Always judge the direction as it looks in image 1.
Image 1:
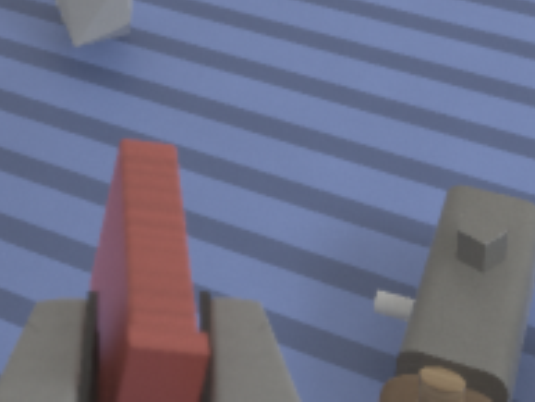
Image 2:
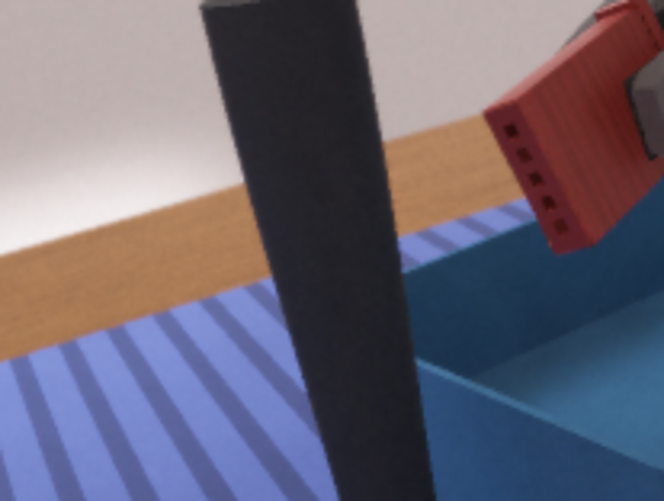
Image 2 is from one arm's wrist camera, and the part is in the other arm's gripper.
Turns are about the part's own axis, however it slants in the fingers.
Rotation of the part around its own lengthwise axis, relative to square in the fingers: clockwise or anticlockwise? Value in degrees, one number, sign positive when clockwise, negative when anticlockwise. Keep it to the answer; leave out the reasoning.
+11.3
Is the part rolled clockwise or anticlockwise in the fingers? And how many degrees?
11.3 degrees clockwise
